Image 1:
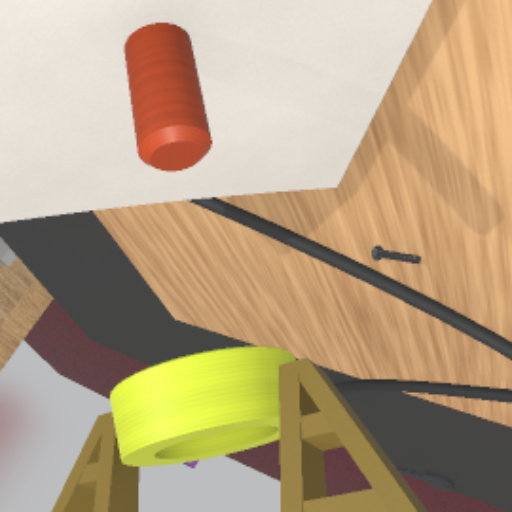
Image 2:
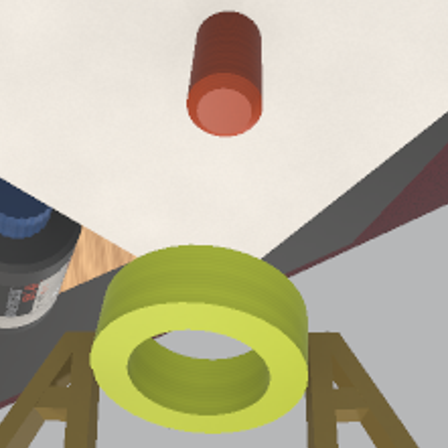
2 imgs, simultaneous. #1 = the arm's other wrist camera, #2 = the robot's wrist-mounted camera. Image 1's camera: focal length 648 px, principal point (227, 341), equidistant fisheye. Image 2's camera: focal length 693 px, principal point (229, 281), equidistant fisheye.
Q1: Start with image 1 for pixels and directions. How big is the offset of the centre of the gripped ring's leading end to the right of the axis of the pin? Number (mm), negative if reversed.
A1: -2
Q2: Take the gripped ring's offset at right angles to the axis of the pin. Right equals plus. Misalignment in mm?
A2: -2 mm
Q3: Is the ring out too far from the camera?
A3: No
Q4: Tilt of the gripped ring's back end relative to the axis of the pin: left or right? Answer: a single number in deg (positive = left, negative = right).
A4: -2
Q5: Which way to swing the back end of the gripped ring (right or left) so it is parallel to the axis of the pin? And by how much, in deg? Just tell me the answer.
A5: Left, 2°
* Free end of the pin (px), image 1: (176, 156)
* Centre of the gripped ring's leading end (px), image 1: (202, 379)
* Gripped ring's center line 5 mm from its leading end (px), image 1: (209, 411)
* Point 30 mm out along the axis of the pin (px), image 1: (203, 309)
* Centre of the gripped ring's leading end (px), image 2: (205, 318)
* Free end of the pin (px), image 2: (224, 111)
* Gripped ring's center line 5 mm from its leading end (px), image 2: (201, 346)
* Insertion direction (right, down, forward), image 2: [0.03, -0.73, 0.68]
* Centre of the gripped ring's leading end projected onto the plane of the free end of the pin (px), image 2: (217, 137)
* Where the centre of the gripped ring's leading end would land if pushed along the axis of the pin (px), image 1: (162, 141)
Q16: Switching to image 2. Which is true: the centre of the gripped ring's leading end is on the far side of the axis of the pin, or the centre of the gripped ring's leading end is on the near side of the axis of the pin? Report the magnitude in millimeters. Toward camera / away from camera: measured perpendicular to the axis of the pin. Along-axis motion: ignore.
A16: Far side, 6 mm
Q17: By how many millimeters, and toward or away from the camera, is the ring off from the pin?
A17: 6 mm away from the camera.
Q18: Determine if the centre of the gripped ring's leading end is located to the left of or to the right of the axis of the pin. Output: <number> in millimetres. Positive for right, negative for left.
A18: -1
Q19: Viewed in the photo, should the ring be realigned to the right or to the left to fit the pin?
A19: Right
